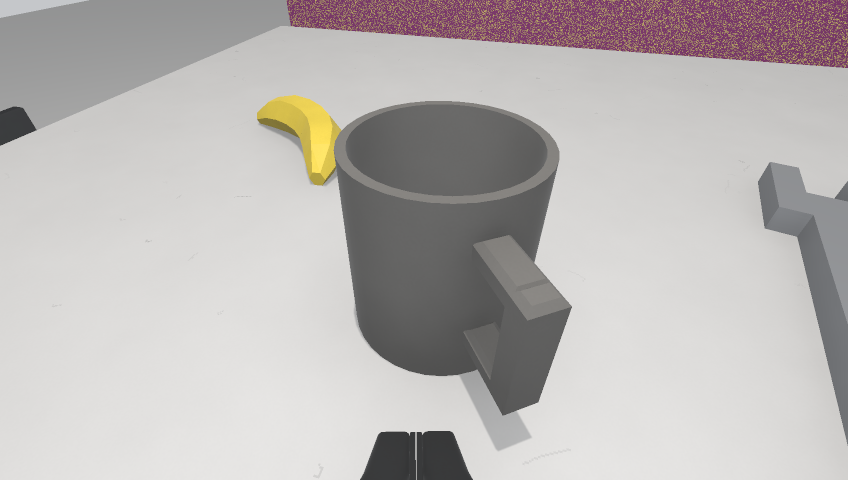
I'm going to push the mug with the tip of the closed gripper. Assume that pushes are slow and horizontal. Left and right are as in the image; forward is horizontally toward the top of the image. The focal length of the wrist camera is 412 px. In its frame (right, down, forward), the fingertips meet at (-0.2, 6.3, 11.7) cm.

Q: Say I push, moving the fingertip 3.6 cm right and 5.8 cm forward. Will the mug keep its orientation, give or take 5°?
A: No

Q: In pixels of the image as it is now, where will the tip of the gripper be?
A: (509, 307)

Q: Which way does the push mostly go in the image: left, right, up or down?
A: up

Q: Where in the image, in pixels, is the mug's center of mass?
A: (447, 256)

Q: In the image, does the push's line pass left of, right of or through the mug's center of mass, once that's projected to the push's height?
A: Right of it

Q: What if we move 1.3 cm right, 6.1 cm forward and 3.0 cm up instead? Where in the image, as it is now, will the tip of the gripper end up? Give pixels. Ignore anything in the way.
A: (454, 243)

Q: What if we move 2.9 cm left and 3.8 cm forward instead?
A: (336, 348)

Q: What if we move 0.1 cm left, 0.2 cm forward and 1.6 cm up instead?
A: (412, 427)
